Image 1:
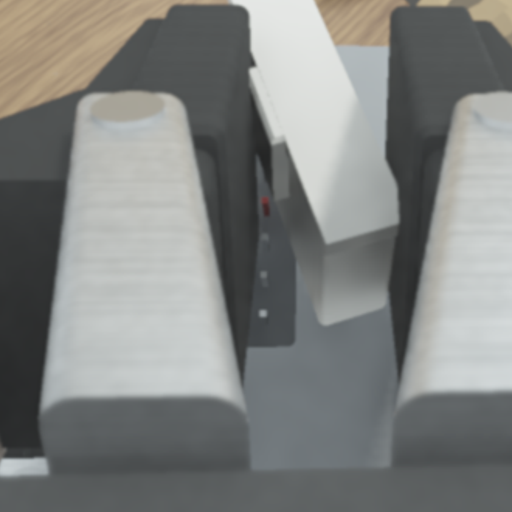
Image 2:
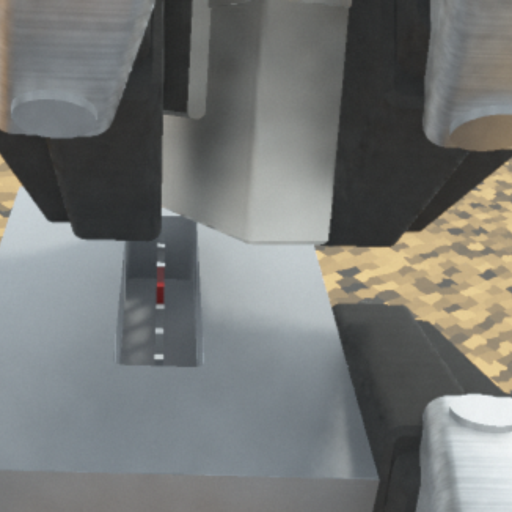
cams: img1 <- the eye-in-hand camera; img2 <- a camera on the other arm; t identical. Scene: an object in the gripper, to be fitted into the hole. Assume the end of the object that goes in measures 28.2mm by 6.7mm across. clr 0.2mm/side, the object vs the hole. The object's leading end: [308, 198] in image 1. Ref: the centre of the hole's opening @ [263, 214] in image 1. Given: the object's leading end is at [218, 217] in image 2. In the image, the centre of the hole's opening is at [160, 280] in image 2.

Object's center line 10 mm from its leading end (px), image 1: [309, 141]
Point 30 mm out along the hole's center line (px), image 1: [244, 112]
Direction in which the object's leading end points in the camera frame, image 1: [-0.07, 0.56, 0.83]
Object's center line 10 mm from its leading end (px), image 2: [226, 91]
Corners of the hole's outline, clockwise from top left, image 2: [127, 214], [196, 216], [204, 367], [112, 364]
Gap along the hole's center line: 6.0 mm
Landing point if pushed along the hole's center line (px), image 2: [214, 281]
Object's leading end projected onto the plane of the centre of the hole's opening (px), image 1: [308, 214]
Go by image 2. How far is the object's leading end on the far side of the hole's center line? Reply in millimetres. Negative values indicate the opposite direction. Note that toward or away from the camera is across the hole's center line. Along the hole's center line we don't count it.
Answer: 0.2
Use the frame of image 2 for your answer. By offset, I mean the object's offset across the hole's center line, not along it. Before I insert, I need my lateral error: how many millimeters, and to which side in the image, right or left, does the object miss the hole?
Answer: 4.8 mm, right
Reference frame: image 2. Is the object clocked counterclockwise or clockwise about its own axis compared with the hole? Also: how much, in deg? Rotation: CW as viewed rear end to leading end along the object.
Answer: 18 degrees counterclockwise
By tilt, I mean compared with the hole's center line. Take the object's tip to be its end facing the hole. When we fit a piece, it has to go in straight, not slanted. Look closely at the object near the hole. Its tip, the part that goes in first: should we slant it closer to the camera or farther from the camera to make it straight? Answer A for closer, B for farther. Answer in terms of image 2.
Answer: B
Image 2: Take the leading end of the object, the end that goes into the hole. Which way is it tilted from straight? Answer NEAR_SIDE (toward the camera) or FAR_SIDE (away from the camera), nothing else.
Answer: NEAR_SIDE
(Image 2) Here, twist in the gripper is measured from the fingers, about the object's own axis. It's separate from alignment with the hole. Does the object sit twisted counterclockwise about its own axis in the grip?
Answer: Yes
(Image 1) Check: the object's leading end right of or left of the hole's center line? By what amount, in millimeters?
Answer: 4.8 mm right
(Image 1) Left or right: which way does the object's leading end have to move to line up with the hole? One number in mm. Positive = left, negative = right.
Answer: 4.8
